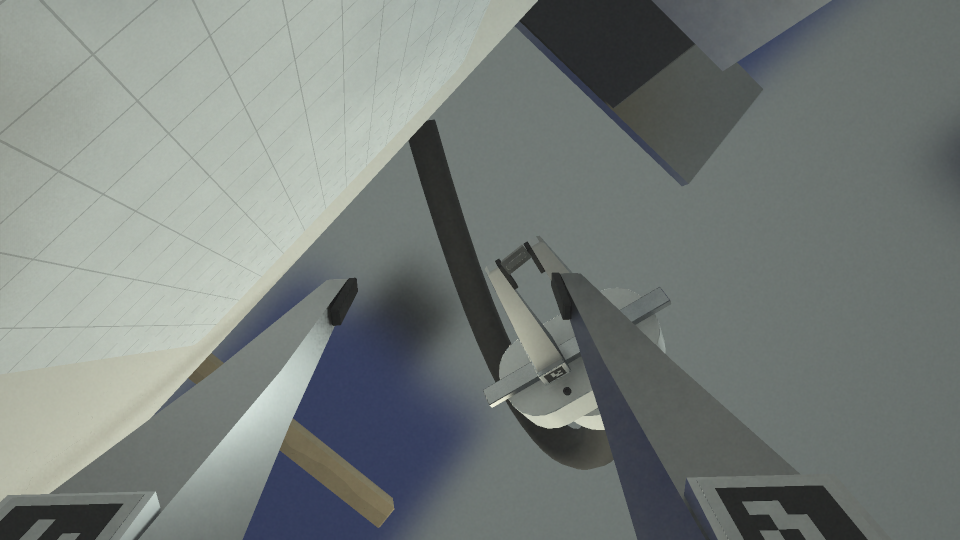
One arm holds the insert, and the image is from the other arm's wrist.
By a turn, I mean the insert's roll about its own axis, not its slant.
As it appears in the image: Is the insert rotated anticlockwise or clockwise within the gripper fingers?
anticlockwise
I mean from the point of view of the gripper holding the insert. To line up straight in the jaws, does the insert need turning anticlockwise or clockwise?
anticlockwise
